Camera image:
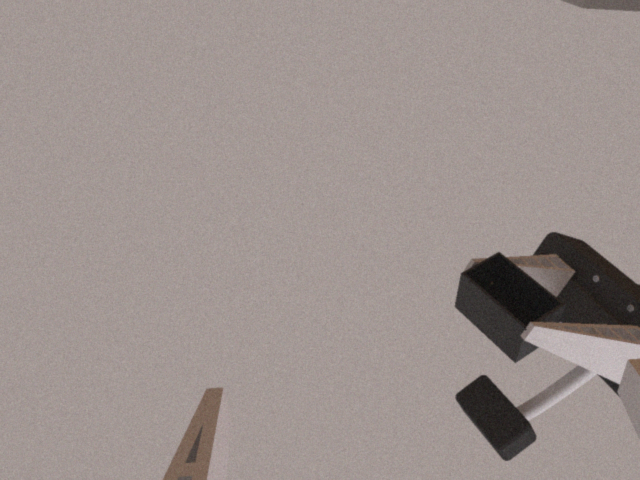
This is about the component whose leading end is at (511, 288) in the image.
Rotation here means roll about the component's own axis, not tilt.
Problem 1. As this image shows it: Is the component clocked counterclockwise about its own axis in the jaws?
Yes
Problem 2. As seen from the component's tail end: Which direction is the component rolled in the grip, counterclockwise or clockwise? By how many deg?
13° clockwise
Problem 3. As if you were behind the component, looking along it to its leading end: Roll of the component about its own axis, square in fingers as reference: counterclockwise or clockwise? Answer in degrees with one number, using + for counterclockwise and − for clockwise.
-13
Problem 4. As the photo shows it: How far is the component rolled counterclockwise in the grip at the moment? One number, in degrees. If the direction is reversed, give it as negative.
13
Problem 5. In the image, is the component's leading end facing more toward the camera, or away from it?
Toward
